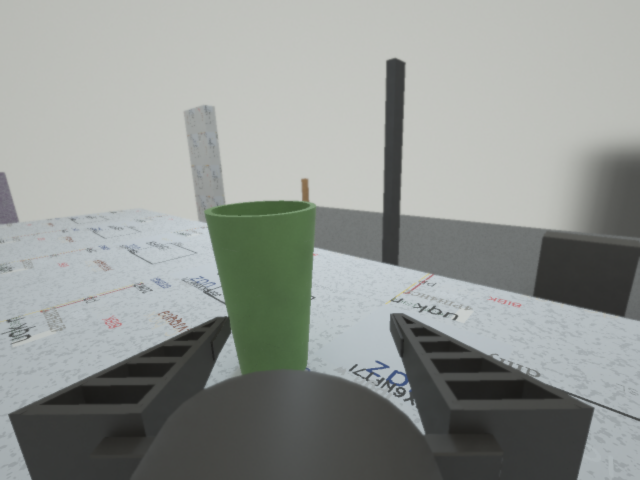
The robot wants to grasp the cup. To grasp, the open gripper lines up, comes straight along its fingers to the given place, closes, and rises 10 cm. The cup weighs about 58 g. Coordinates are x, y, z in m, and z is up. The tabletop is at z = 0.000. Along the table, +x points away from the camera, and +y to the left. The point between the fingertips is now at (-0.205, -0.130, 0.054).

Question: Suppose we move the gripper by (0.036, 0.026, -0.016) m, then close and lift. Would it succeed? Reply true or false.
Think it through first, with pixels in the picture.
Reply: Open fingertips: (208, 317) and (332, 314)
Their height above the table: 0.038 m
Way in: clear.
The fingers overlap it by 0.020 m from their tips.
Width at the pads: 0.049 m
Once gripped, the pads press on it about 10° from head-on.
Weight: about 58 g
Center of mass: (268, 292)
The pads can hold that.
Answer: true
